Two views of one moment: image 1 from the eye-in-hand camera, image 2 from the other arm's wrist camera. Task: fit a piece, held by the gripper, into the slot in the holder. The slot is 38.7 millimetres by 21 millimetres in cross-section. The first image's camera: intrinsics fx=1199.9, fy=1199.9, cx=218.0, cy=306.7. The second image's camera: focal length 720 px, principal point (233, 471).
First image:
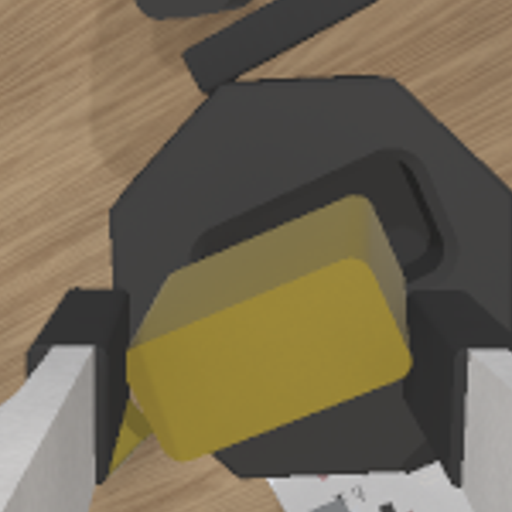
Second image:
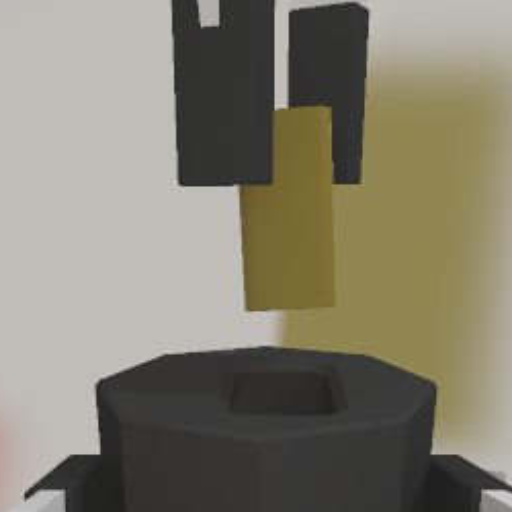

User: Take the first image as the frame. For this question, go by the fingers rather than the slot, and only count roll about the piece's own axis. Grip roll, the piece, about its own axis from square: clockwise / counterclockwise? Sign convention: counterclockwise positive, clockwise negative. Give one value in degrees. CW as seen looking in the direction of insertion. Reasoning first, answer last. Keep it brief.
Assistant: Across its leading end, its midline runs from (182, 326) to (387, 240)
Square in the fingers, that would run from (171, 279) to (397, 289)
So it's rolled about 26° counterclockwise
Answer: +26
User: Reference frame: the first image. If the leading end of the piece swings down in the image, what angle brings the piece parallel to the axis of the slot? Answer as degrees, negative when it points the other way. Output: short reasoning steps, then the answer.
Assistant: Leading end at (282, 284)
30 mm back along its center line: (266, 351)
If it were straight, that would be at (295, 325)
The difference has a component of 26.7 px down in the image
At about 7.43 px/mm, that's 26.7 / 7.43 = 3.6 mm
Its tail end leans asin(3.6 / 30) = 7° that way, so its leading end points up in the image
Answer: +7
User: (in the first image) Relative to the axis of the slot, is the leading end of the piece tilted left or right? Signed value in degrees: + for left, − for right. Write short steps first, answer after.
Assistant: Leading end at (282, 284)
30 mm back along its center line: (266, 351)
If it were straight, that would be at (295, 325)
The difference has a component of 27.9 px left
At about 7.62 px/mm, that's 27.9 / 7.62 = 3.7 mm
Its tail end leans asin(3.7 / 30) = 7° that way, so its leading end points right
Answer: -7
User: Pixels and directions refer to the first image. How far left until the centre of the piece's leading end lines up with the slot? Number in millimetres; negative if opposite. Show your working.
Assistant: Leading end at (282, 284), slot at (323, 257)
Gap along the axis ≈ 14.3 mm
Pushed straight in, it lands at (278, 269)
Its miss has a component of 45.1 px left
Scale that way ≈ 6.0 px/mm
Offset = 45.1 / 6.0 = 7.5 mm
Answer: -7.5
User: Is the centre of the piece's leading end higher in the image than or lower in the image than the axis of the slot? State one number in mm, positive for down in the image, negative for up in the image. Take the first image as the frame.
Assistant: +2.0
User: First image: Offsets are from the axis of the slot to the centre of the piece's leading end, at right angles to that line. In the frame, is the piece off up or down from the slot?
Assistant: down
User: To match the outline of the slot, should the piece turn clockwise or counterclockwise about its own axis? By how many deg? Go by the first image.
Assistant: 0 degrees
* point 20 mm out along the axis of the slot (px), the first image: (335, 278)
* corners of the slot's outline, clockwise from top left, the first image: (191, 249), (405, 150), (455, 265), (244, 360)
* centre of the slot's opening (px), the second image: (281, 384)
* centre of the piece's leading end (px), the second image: (289, 309)
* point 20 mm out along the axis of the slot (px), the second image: (283, 286)
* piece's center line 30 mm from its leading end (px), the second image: (283, 157)
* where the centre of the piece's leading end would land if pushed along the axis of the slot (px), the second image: (287, 375)
